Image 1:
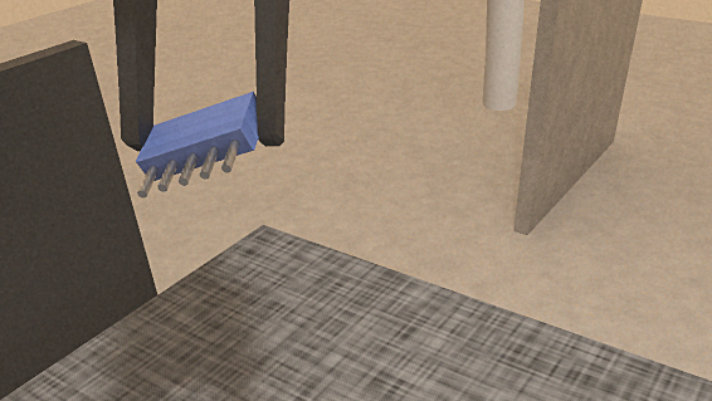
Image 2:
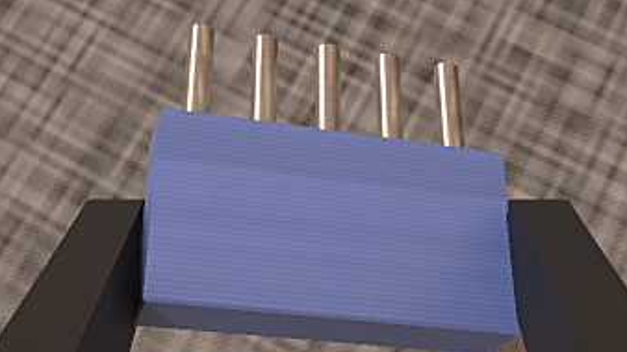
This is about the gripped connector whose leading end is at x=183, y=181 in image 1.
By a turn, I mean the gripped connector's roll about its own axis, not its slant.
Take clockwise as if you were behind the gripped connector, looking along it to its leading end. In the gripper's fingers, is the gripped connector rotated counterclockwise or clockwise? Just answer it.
clockwise
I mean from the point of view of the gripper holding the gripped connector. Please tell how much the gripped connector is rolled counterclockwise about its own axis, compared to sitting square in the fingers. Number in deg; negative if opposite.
-16
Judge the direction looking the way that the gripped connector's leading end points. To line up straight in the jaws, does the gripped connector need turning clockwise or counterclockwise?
counterclockwise
